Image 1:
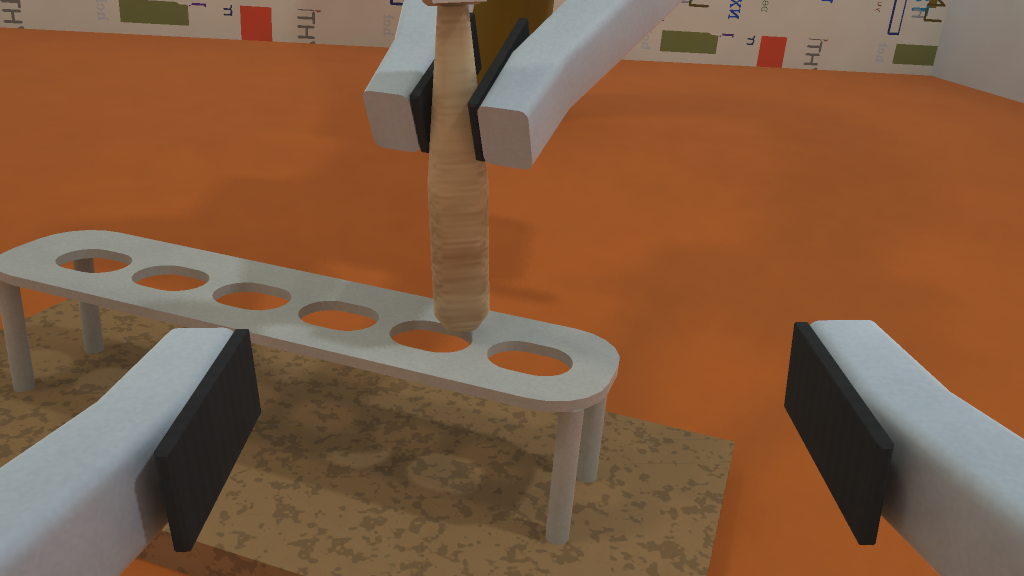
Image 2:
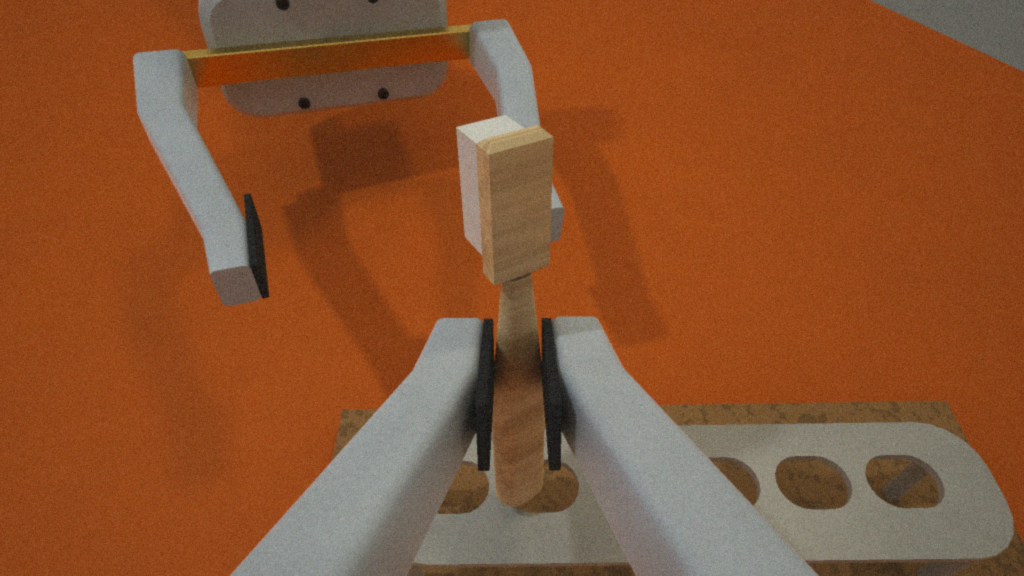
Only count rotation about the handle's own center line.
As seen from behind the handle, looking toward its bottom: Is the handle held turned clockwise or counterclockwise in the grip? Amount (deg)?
30 degrees counterclockwise

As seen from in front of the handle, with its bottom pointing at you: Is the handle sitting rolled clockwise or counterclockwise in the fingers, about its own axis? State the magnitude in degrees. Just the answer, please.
30 degrees clockwise
